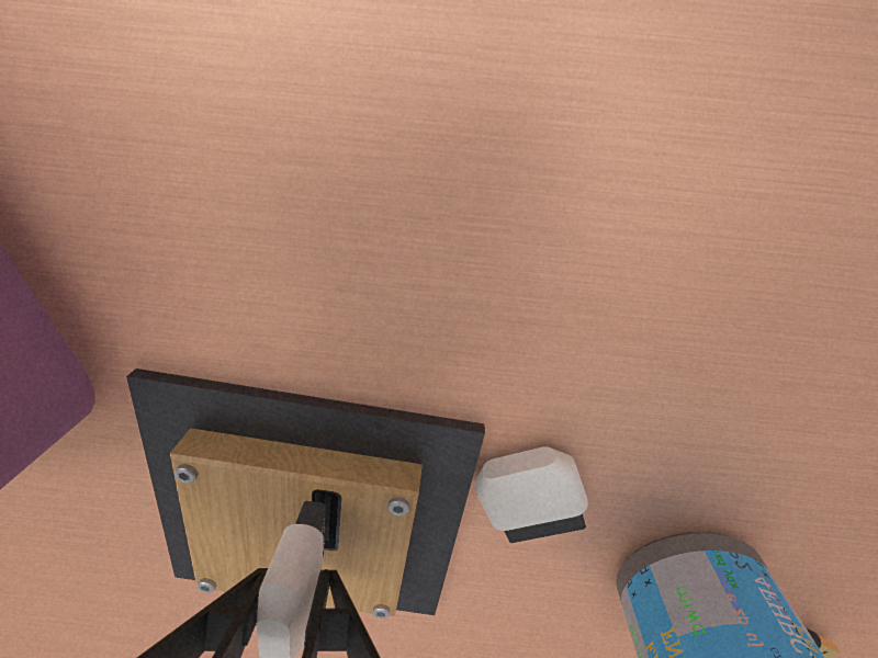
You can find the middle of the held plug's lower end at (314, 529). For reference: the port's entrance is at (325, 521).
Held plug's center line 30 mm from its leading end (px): (279, 628)
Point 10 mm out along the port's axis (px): (316, 549)
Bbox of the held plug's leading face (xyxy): [303, 499, 325, 556]

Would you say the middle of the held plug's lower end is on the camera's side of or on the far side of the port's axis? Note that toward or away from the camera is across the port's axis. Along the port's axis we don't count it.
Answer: Far side

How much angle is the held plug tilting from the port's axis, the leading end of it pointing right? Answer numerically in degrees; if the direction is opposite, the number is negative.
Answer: 0
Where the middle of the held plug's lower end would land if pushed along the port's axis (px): (315, 524)

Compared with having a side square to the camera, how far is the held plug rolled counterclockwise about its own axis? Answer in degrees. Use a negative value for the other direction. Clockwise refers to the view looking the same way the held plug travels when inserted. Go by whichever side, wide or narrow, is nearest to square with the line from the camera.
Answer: 11
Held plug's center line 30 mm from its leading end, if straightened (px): (279, 628)
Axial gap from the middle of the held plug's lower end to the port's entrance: 2 mm
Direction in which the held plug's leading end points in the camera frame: [0.06, -0.48, 0.88]
